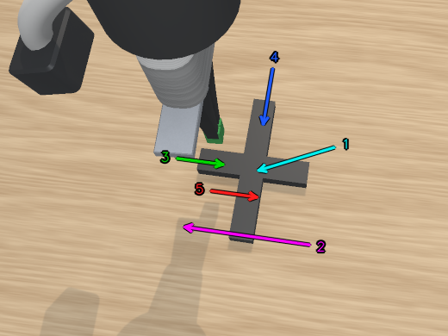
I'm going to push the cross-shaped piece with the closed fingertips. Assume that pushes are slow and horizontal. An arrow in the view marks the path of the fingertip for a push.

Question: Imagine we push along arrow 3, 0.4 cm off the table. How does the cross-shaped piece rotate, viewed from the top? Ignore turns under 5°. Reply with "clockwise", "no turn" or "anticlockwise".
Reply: no turn
